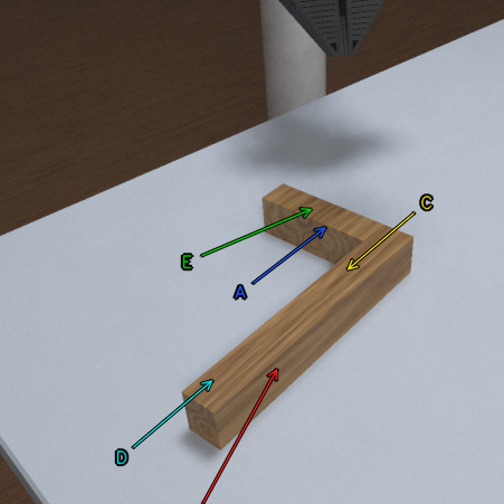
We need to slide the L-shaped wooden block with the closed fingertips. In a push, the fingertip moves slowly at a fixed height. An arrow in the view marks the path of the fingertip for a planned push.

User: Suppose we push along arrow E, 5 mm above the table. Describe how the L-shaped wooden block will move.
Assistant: It slides, and turns clockwise by about 20° (seen from above).
